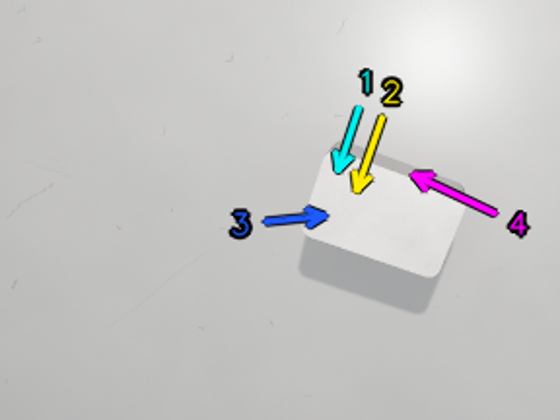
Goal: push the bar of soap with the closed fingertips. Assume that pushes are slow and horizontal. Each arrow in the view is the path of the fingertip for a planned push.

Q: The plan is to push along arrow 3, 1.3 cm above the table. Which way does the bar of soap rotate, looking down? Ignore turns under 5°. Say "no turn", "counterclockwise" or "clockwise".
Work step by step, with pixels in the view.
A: The push goes from [266, 221] to [323, 215].
In the view, it goes mostly right.
The center of mass is at [385, 209].
The push's line passes through the center of mass.
Pushing right, through the center of mass, slides it with almost no turn.
Answer: no turn
